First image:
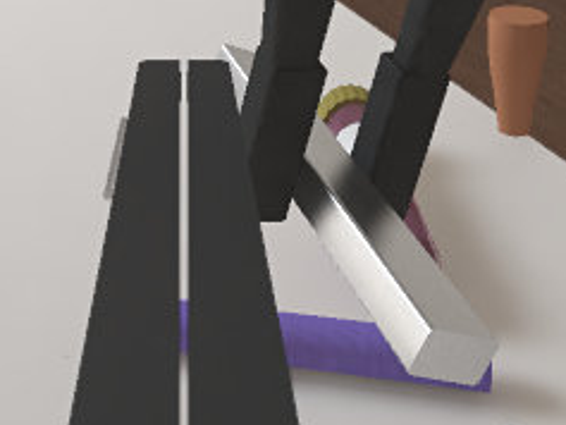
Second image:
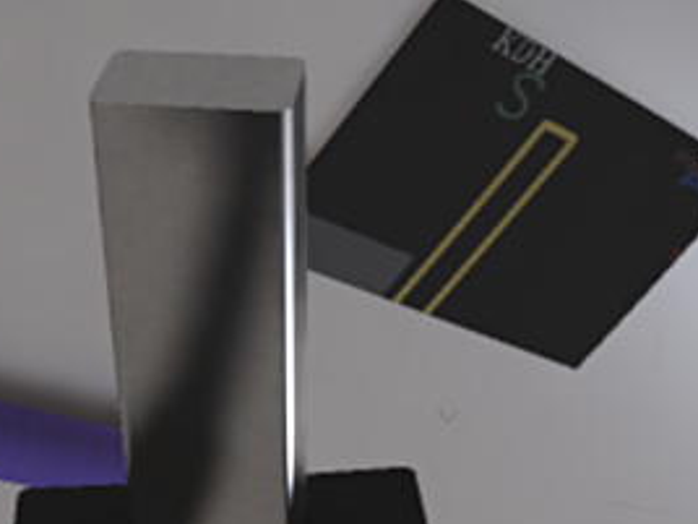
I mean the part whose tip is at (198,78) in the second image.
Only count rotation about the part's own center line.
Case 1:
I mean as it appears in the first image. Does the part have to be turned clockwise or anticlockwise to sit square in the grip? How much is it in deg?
anticlockwise, 13°
